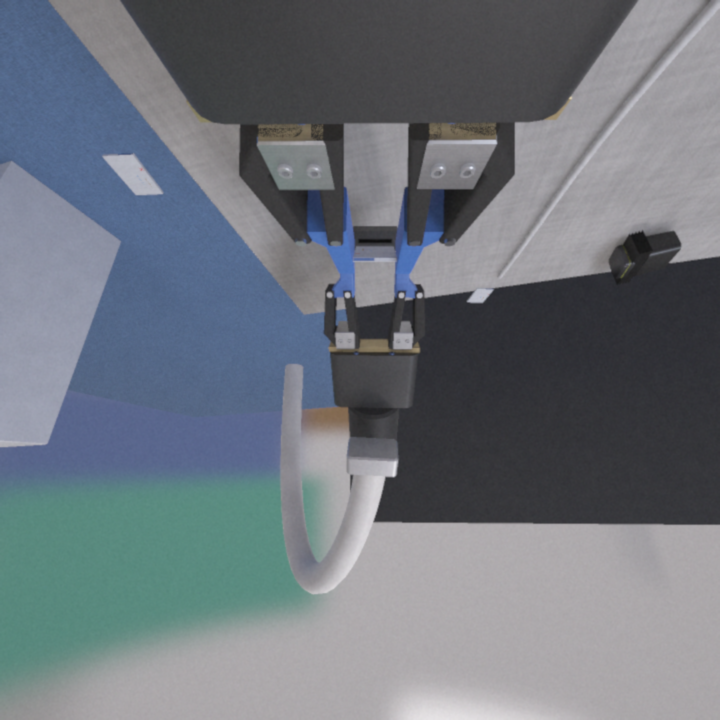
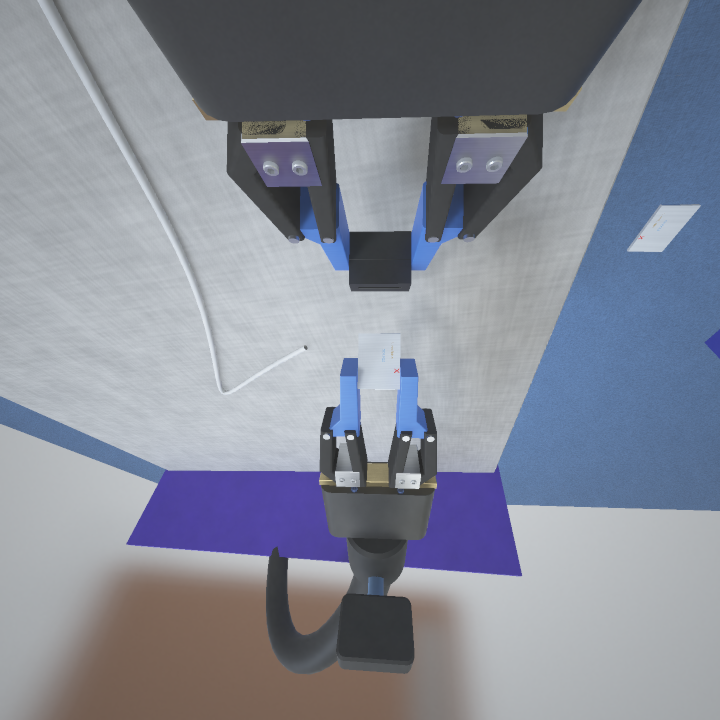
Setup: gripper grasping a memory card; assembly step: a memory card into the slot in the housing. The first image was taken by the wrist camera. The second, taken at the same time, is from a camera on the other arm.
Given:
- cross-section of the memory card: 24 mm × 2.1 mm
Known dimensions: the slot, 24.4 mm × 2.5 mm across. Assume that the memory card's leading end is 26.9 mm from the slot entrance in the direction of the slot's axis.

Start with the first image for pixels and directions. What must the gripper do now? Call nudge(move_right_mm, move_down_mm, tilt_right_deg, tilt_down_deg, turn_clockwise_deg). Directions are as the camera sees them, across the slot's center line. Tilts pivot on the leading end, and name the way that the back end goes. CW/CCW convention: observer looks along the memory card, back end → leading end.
nudge(0.0, 0.0, 0, 0, 0)
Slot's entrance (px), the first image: (375, 241)
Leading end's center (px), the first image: (374, 248)
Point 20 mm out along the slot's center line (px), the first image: (374, 246)
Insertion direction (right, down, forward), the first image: [0.02, -0.56, 0.83]
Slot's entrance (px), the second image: (379, 287)
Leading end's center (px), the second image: (379, 333)
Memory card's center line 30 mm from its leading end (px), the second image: (378, 385)
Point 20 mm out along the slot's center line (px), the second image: (379, 321)
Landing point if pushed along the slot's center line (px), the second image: (379, 287)
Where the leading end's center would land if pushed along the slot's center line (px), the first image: (375, 241)

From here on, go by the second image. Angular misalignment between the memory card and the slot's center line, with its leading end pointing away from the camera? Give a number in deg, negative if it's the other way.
0
